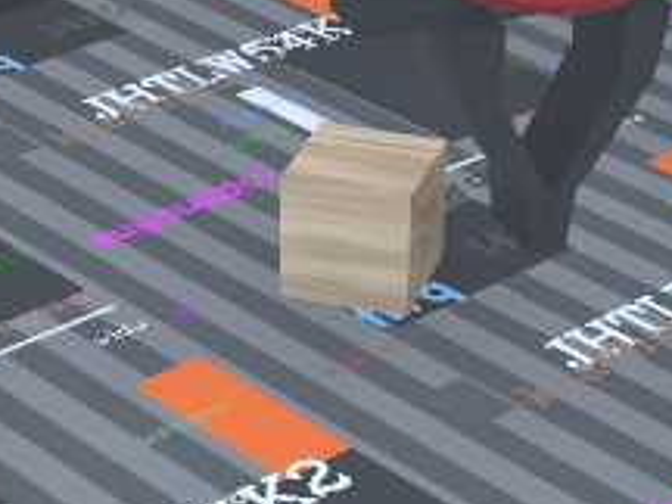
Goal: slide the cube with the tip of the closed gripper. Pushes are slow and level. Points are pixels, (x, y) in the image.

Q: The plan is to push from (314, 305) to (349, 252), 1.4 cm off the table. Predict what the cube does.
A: It slides along with almost no turn.
